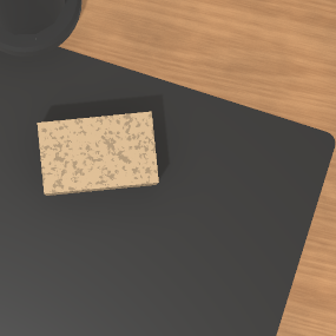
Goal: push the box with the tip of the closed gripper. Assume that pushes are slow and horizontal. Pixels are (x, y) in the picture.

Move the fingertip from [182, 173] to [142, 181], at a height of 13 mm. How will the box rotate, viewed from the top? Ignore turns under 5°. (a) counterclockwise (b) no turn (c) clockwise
c
